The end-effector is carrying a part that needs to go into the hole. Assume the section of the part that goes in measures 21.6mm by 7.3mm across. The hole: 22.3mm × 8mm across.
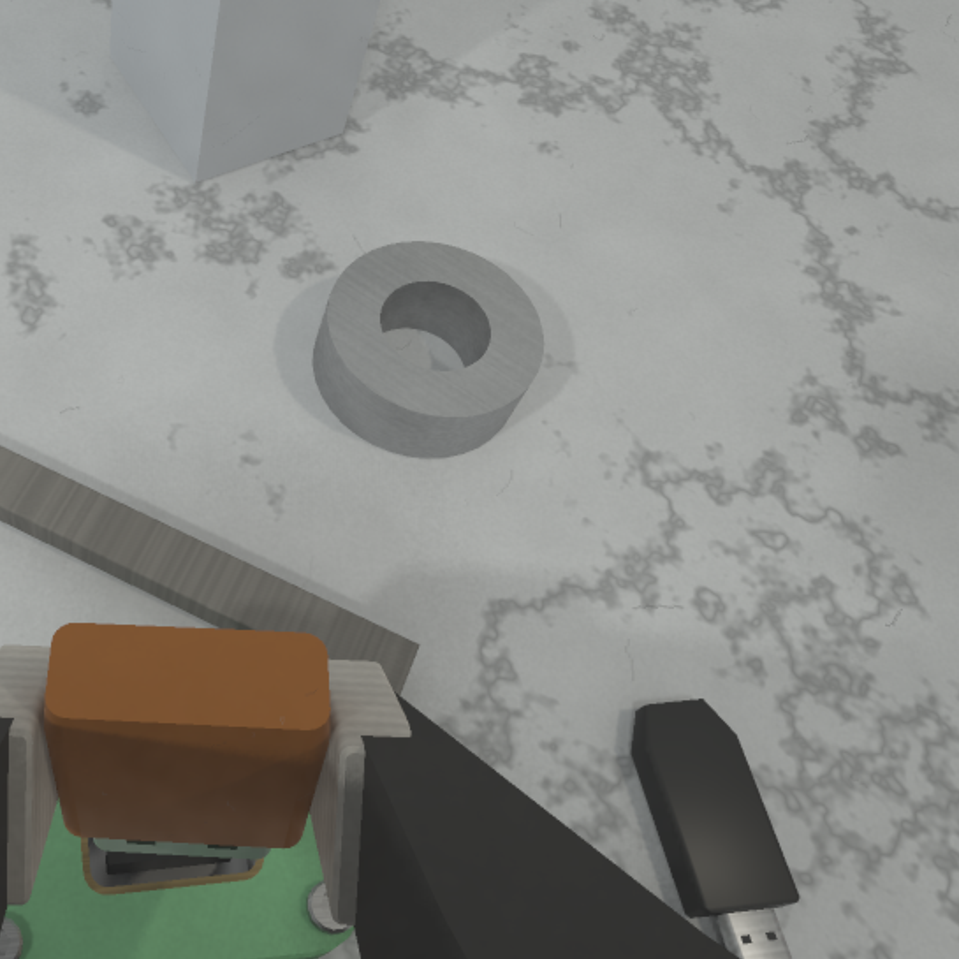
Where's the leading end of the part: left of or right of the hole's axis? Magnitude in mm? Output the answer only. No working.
0.0 mm
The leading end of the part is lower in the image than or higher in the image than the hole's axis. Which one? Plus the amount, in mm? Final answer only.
0.2 mm lower
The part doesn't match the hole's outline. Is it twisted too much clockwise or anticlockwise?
clockwise
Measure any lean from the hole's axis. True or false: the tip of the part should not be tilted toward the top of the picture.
False
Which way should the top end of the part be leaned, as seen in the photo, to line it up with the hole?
Right
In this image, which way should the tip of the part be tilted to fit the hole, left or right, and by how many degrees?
Left, 4 degrees
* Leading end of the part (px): [182, 825]
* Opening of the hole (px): [172, 848]
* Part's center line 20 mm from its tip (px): [184, 762]
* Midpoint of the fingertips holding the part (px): [185, 725]
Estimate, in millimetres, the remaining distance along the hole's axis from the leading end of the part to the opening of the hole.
Unclear from nearly end-on: roughly 9 to 26 mm. A look from the side would settle it.
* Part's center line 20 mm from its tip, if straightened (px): [198, 785]
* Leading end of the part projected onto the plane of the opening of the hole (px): [172, 849]
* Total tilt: 8°
